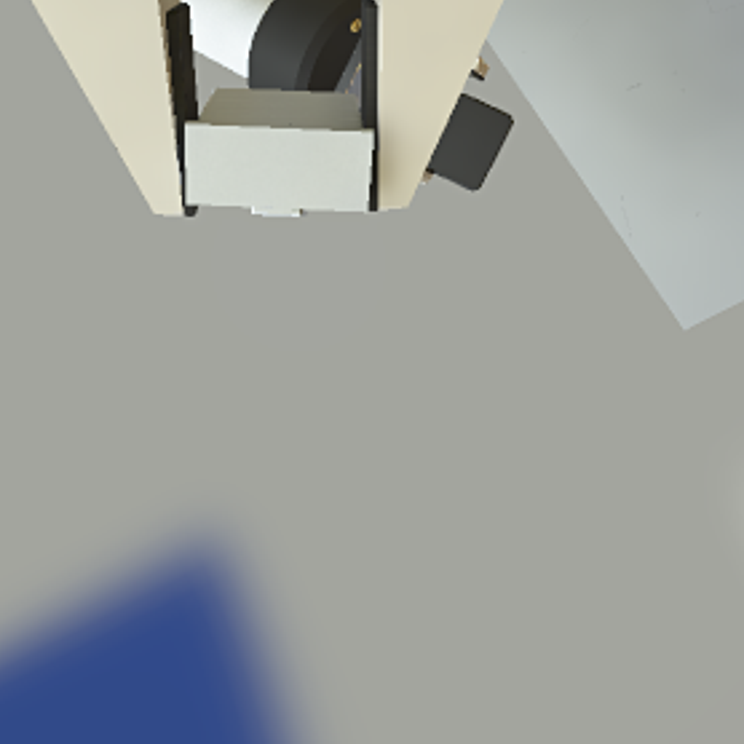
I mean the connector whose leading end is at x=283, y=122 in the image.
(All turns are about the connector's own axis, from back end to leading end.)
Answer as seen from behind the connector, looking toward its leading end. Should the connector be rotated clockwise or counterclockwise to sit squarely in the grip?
Counterclockwise
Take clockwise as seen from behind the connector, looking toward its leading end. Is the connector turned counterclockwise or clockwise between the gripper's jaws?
Clockwise
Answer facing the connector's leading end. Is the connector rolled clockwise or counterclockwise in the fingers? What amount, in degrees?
4.3° counterclockwise
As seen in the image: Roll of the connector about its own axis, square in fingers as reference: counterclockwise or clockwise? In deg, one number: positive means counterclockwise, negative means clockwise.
-4.3
